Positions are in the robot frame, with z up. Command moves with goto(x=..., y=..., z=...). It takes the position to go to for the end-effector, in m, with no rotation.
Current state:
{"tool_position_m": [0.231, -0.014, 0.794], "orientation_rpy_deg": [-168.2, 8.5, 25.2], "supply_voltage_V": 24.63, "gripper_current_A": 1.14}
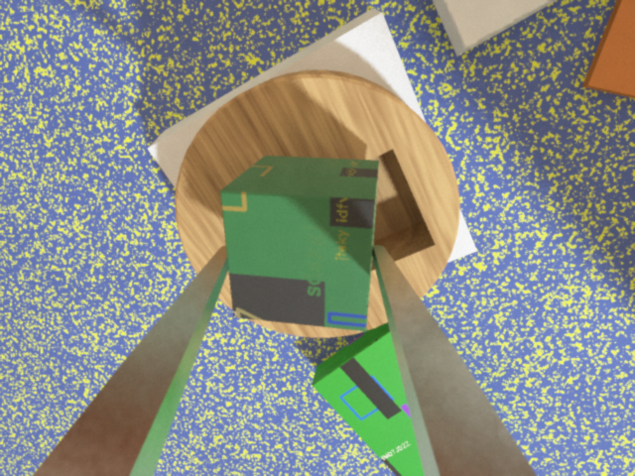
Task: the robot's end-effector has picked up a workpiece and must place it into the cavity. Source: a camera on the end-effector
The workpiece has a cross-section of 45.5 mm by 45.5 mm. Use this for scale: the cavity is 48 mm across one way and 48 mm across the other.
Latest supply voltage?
24.63 V
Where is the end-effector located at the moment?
[0.231, -0.014, 0.794]
